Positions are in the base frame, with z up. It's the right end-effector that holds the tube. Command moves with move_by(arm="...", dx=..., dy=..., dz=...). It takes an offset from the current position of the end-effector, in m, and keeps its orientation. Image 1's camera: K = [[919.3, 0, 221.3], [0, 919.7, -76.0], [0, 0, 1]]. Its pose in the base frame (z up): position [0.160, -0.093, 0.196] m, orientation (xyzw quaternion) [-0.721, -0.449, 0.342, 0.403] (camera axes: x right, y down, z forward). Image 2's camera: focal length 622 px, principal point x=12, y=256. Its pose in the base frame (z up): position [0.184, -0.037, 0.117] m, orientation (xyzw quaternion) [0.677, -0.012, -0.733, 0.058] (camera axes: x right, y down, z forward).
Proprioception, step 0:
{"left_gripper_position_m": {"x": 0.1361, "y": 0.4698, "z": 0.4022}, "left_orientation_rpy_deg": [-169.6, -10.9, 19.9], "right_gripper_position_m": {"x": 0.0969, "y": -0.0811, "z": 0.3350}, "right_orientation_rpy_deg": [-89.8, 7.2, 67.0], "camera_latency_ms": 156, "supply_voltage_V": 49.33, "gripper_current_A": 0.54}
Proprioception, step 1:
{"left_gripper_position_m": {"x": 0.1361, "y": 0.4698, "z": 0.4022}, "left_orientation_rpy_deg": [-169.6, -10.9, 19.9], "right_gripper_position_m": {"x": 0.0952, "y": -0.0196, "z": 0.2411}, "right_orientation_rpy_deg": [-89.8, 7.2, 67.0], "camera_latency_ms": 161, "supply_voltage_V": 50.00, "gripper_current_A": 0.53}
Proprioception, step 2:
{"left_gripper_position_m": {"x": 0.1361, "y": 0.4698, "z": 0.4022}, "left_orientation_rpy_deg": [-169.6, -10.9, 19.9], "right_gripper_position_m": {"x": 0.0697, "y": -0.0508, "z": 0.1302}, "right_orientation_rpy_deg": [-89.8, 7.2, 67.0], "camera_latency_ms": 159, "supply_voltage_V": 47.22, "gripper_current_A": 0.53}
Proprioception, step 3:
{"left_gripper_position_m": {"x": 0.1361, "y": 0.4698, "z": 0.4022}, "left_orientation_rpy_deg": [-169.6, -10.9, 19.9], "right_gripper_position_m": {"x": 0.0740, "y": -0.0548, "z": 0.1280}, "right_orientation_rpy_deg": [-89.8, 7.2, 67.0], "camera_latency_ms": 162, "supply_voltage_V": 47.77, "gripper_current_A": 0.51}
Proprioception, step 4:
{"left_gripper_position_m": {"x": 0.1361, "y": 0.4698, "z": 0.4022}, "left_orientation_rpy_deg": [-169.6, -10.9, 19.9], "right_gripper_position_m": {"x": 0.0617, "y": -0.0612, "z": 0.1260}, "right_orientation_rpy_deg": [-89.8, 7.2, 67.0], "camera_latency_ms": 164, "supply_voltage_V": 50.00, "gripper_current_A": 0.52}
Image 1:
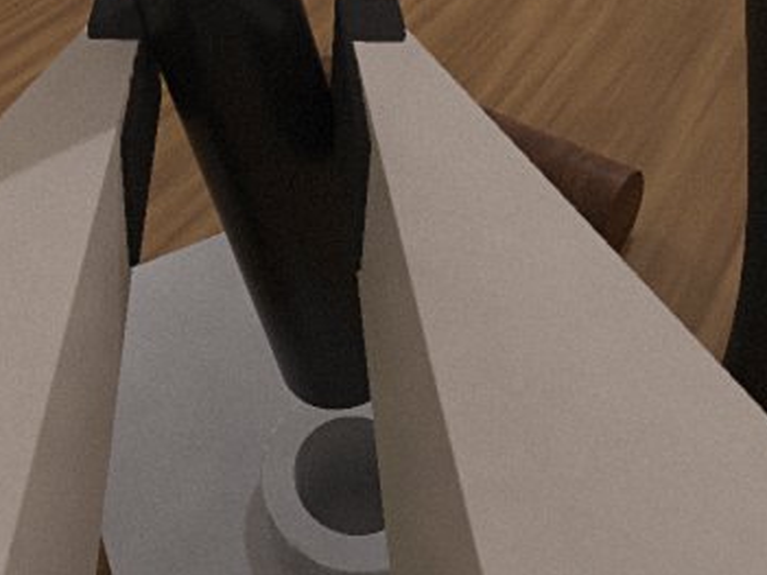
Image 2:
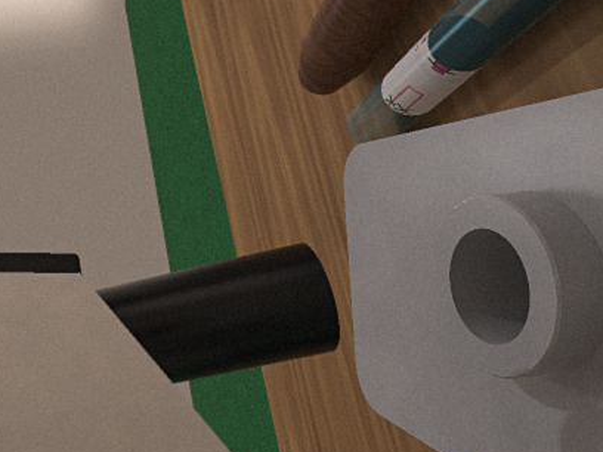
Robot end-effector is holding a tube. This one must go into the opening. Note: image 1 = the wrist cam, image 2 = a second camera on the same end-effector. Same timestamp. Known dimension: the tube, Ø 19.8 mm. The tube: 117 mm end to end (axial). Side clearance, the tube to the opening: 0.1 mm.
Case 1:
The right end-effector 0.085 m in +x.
move_by(arm="right", dx=0.0850, dy=0.0000, dz=0.0000)
